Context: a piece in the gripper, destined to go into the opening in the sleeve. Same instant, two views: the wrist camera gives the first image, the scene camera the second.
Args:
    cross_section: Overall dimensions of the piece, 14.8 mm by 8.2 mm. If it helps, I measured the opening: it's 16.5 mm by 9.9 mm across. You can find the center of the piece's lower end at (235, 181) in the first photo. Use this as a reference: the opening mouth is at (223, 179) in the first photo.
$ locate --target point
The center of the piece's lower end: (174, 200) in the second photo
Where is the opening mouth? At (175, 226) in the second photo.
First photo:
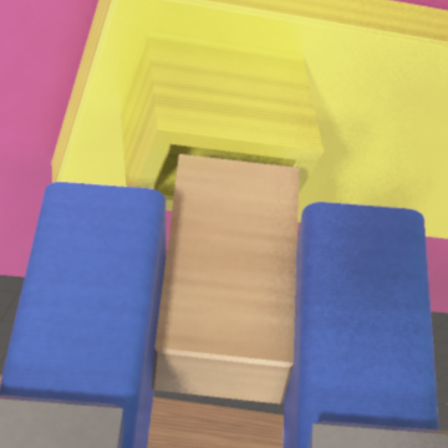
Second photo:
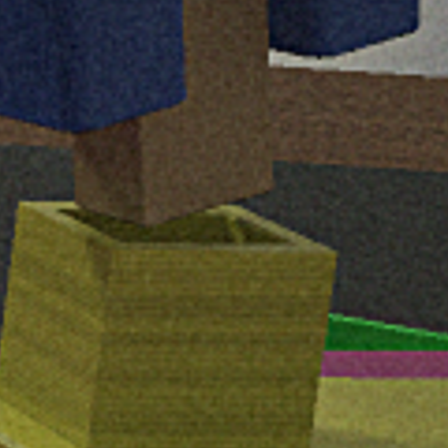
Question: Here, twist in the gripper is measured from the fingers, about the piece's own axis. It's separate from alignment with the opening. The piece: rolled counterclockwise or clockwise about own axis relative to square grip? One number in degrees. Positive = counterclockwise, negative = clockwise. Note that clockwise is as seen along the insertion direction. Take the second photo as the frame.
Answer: -3.2
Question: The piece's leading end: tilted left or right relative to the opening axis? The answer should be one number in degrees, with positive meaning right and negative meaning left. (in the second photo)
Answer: 9.2
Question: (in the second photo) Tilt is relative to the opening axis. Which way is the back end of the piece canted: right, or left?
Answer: It's canted left.
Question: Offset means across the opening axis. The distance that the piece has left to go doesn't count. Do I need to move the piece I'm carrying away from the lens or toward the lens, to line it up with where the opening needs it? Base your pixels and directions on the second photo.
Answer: I need to move it toward the lens.
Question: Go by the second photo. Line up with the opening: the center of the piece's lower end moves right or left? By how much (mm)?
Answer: right, 0.4 mm
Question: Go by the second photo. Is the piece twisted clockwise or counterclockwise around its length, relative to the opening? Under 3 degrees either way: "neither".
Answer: counterclockwise
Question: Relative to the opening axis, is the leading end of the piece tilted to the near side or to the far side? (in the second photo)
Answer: far side
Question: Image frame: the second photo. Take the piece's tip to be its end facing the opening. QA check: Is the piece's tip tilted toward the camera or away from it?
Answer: The tip is tilted 5.6° away from the camera.
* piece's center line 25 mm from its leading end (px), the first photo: (223, 346)
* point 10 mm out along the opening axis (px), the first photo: (232, 242)
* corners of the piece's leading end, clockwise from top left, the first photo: (179, 151), (299, 165), (289, 209), (175, 196)
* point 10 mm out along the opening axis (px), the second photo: (191, 112)
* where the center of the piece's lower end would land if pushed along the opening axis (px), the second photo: (171, 220)
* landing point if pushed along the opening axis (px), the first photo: (234, 170)
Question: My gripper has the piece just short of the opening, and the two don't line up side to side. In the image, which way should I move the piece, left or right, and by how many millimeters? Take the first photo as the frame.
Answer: Left, 1.5 mm
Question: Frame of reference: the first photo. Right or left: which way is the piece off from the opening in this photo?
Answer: It's off to the right.
